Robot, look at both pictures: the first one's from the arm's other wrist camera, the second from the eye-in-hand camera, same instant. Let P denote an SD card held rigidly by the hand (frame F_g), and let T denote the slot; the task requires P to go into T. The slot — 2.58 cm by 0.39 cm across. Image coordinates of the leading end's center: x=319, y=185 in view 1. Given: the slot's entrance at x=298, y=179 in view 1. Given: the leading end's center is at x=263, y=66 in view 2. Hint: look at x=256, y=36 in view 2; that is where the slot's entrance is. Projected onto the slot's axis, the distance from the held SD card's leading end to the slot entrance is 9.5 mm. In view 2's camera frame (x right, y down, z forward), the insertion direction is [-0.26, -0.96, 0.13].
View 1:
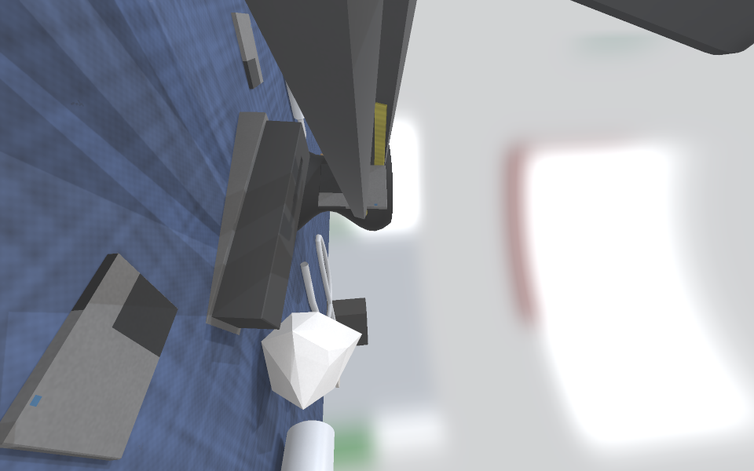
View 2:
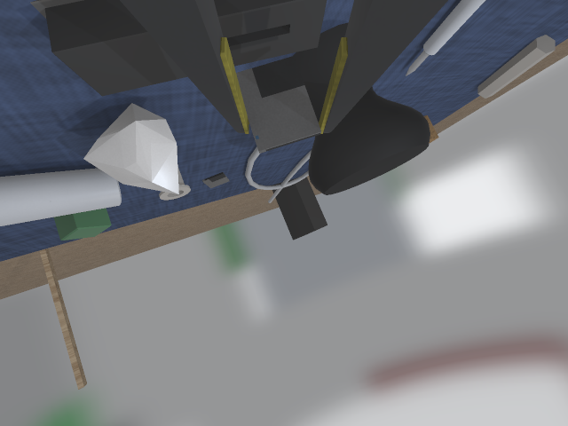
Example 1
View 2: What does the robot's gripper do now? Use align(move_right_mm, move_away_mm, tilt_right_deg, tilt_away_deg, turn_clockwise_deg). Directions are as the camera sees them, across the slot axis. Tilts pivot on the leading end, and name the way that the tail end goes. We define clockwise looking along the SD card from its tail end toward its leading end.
align(0.4, -3.9, -3, -2, 1)
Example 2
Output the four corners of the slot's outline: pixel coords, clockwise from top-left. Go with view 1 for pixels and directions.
x=301, y=155, x=302, y=161, x=294, y=205, x=292, y=200
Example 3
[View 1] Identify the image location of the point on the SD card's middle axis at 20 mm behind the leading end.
x=361, y=186
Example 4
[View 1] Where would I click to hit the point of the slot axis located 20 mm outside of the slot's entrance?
x=341, y=181
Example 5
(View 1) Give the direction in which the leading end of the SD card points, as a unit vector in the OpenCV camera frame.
[-1.00, -0.01, -0.06]
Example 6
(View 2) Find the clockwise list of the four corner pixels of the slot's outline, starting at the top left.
x=221, y=39, x=290, y=24, x=289, y=32, x=223, y=47
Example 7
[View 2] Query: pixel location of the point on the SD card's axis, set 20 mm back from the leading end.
x=280, y=113
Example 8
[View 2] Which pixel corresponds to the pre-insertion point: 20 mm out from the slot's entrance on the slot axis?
x=270, y=84
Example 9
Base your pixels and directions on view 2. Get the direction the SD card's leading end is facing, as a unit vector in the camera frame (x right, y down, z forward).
[-0.31, -0.94, 0.11]
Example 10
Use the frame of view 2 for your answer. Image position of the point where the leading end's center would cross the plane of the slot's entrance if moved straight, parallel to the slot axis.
x=257, y=44
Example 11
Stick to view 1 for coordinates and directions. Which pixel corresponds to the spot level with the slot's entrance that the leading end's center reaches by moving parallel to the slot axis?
x=299, y=184
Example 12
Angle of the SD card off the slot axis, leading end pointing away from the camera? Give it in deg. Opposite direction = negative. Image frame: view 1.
-3
